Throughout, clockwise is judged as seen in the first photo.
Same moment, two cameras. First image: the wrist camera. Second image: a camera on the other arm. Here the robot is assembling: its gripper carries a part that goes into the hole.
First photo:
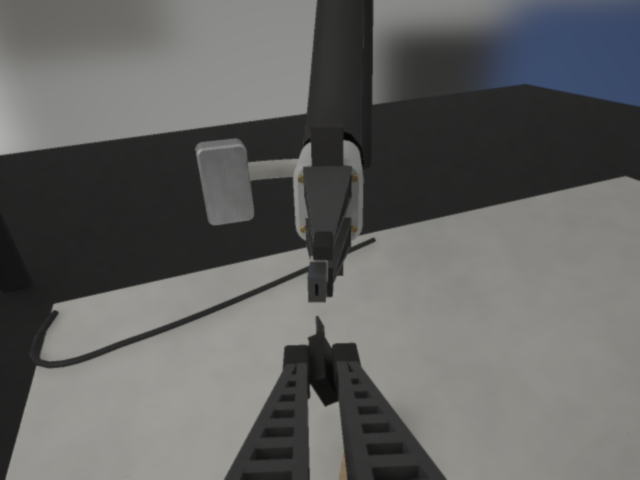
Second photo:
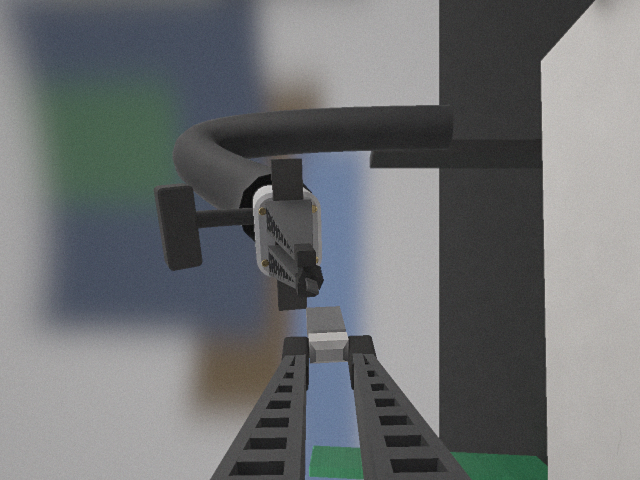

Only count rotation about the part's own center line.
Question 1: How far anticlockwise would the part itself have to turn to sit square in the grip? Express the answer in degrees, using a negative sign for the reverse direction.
-25
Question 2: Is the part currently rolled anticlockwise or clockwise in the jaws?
anticlockwise
